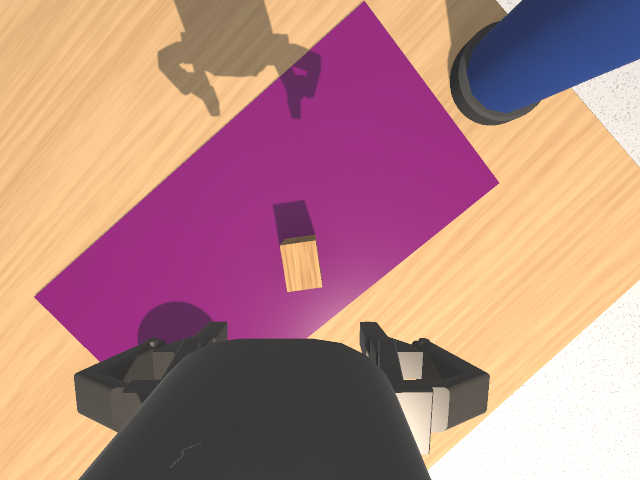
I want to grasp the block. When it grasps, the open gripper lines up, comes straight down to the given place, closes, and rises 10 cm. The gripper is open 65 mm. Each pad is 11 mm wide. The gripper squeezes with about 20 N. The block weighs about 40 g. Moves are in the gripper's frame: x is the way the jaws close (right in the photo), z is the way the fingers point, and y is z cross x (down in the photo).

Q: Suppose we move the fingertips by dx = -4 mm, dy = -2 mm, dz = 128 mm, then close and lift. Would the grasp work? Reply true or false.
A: false

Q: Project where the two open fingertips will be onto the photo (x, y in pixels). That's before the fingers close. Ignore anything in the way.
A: [262, 268] and [334, 269]

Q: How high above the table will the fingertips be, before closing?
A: 51 mm

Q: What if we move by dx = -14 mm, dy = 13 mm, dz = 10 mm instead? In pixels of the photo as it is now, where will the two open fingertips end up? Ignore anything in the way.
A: [206, 347] and [329, 347]

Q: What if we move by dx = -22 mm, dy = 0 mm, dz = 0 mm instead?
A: [182, 332] and [314, 332]

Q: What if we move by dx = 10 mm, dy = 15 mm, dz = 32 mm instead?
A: [259, 333] and [367, 333]

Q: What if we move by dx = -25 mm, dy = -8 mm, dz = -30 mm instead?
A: [141, 344] and [308, 344]
